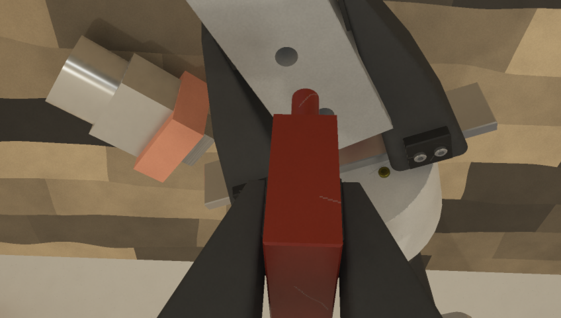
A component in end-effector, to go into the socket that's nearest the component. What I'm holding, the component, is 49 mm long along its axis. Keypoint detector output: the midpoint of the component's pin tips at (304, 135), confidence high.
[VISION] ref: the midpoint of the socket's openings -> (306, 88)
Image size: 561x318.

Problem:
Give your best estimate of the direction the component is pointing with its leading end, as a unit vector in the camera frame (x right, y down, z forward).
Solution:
[0.05, -0.74, 0.67]
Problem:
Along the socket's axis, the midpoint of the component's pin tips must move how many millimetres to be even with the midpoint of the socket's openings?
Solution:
28.6 mm
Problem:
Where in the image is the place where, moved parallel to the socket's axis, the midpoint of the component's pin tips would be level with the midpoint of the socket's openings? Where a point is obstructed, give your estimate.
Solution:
(298, 74)
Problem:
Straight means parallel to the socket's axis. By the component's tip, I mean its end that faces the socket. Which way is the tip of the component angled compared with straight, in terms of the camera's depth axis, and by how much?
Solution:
Toward the camera, 1.8°
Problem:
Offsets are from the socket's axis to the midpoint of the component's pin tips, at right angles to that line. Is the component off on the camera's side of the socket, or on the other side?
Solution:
the camera's side
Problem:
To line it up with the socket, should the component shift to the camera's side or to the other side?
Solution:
the other side
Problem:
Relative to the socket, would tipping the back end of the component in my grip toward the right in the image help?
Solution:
Yes
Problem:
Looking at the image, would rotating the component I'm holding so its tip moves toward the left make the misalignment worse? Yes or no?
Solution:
No
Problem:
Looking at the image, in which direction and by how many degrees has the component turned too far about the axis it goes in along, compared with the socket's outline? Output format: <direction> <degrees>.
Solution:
clockwise 27.3
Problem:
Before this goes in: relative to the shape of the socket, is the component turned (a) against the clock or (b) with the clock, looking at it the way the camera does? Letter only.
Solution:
b
